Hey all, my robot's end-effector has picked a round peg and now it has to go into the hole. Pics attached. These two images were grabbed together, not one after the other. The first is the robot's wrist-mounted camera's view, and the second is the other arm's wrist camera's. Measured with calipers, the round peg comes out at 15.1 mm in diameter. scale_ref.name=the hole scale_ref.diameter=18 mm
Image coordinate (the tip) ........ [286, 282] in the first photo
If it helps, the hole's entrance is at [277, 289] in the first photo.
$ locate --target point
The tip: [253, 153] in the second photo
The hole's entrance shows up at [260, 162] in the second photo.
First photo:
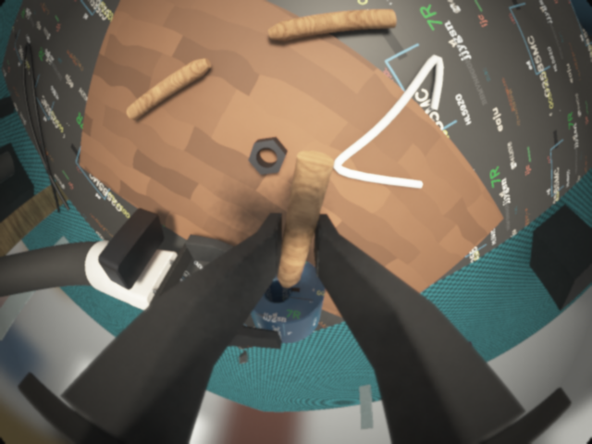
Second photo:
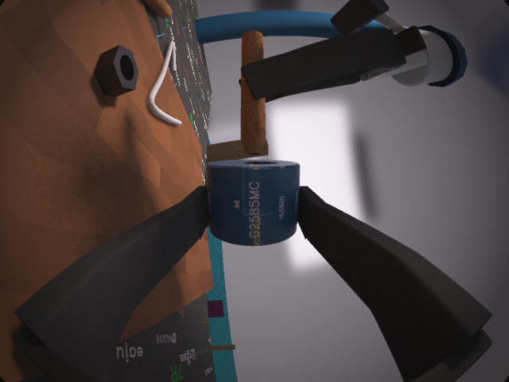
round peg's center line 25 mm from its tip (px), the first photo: [292, 259]
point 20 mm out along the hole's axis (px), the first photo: [275, 272]
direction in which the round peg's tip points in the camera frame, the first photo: [-0.16, 0.74, 0.66]
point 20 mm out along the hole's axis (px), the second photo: [260, 127]
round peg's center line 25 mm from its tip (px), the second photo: [253, 113]
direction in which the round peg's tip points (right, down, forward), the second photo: [0.01, 1.00, 0.07]
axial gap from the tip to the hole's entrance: 4.8 mm
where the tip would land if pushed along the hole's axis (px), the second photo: [253, 161]
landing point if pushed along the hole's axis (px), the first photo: [287, 286]
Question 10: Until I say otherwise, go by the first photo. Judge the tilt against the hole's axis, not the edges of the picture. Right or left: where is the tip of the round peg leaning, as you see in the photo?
left
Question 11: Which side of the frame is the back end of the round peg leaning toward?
Right
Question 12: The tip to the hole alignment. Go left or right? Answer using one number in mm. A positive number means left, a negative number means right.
6.5
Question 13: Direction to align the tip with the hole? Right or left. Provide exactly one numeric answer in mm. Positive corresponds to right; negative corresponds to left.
-6.5
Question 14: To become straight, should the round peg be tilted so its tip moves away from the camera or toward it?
It should be tilted so its tip moves toward the camera.
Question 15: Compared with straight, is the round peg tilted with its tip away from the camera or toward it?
It's tilted with its tip away from the camera.
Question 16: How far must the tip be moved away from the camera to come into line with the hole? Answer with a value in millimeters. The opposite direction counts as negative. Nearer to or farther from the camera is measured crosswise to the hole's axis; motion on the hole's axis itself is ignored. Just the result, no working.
-2.2
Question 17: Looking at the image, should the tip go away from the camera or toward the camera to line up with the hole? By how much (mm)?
2.2 mm toward
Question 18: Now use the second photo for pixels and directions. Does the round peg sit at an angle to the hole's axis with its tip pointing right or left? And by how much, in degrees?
0.7 deg right
